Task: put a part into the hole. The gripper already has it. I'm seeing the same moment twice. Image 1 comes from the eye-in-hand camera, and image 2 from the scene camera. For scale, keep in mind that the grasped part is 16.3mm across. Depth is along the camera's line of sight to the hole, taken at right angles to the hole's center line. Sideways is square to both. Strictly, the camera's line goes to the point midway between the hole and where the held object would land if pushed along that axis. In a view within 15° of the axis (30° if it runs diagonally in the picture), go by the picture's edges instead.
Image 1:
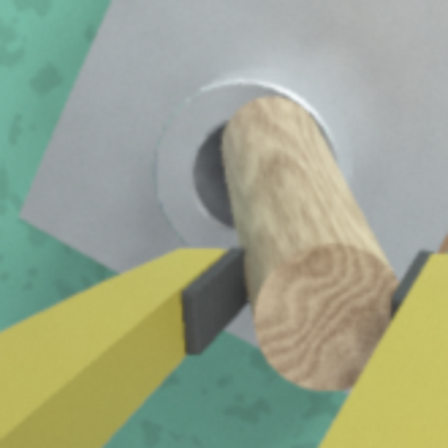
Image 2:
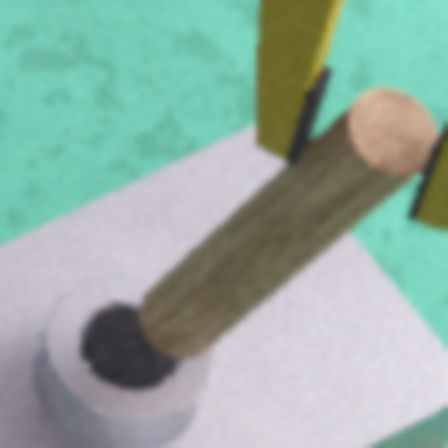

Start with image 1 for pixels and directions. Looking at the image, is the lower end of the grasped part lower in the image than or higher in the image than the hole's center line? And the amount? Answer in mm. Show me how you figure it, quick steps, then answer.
Leading end at [271, 146], hole at [246, 177]
Gap along the axis ≈ 5.8 mm
Pushed straight in, it lands at [277, 139]
Its miss has a component of 38.5 px up in the image
Scale that way ≈ 5.89 px/mm
Offset = 38.5 / 5.89 = 6.5 mm
Answer: higher, 6.5 mm
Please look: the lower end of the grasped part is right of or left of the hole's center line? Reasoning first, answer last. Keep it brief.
Leading end at [271, 146], hole at [246, 177]
Gap along the axis ≈ 5.8 mm
Pushed straight in, it lands at [277, 139]
Its miss has a component of 33.8 px right
Scale that way ≈ 5.77 px/mm
Offset = 33.8 / 5.77 = 5.9 mm
Answer: right
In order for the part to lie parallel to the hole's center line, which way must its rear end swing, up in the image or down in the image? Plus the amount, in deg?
up, 1°
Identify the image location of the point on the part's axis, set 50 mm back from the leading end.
[299, 228]
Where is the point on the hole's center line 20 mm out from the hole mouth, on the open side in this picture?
[220, 207]
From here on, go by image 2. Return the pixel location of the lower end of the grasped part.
[178, 319]
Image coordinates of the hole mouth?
[130, 345]
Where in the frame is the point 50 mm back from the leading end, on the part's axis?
[298, 215]
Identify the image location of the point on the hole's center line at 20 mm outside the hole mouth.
[150, 290]
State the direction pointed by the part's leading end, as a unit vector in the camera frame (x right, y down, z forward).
[-0.23, 0.39, 0.89]
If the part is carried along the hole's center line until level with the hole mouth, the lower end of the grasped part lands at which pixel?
[172, 334]
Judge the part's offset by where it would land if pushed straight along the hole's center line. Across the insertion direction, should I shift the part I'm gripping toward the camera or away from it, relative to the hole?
I should shift it toward the camera.
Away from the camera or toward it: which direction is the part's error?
Away from the camera.
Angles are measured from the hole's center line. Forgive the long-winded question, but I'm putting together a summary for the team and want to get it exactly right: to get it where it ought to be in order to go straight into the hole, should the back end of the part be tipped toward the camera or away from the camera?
Away
